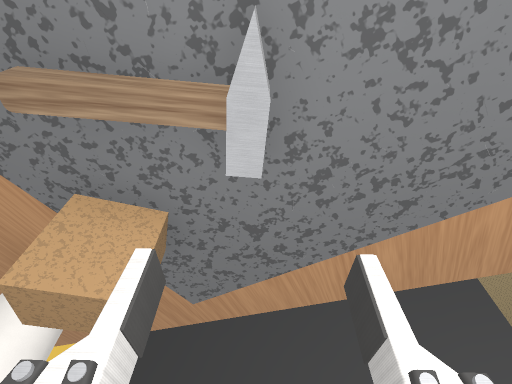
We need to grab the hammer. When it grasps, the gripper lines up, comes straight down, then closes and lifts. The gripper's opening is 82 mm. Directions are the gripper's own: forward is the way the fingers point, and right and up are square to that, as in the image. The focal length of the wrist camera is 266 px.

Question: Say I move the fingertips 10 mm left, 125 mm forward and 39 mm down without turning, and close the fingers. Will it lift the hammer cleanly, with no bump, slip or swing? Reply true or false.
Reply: false
